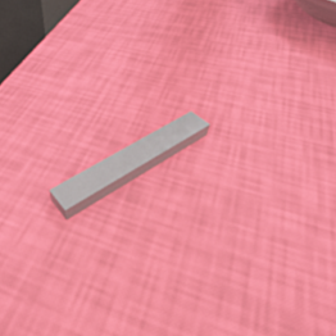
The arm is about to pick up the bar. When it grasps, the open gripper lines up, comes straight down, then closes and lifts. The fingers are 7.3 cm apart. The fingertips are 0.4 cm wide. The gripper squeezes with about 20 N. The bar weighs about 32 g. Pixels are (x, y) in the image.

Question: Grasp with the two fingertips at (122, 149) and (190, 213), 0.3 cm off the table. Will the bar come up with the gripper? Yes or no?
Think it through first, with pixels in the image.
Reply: Way in: clear.
The fingers overlap it by 0.9 cm from their tips.
Width at the pads: 2.0 cm
Once gripped, the pads press on it head-on.
Weight: about 32 g
Center of mass: (135, 160), 0.1 cm horizontally from the middle of where it's gripped
The pads can hold that.
Answer: Yes
